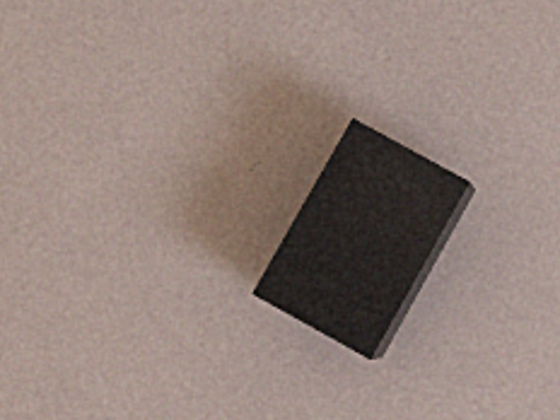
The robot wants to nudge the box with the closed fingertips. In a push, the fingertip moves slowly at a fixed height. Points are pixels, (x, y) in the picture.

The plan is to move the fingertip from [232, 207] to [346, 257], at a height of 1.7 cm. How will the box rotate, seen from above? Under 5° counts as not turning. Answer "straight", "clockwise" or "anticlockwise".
anticlockwise
